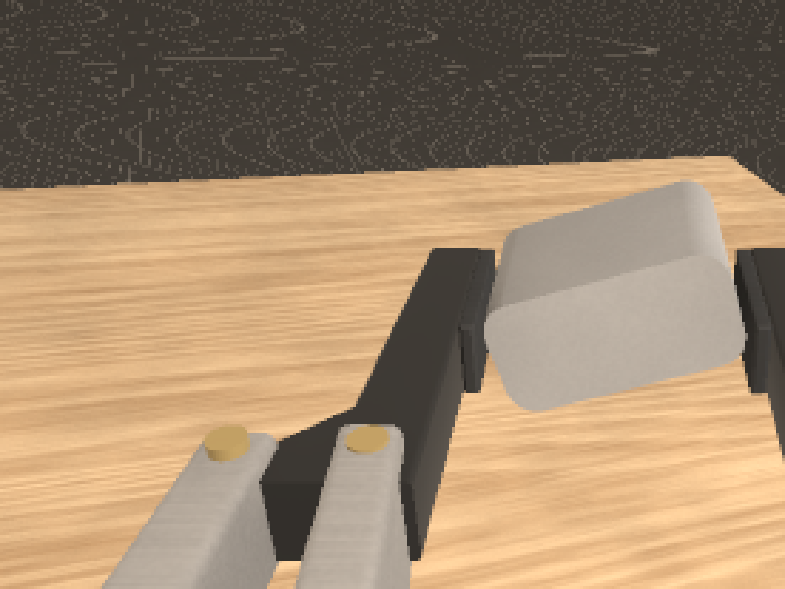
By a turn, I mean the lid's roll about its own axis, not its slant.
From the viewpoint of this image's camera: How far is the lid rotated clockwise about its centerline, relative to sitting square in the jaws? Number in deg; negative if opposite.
-17
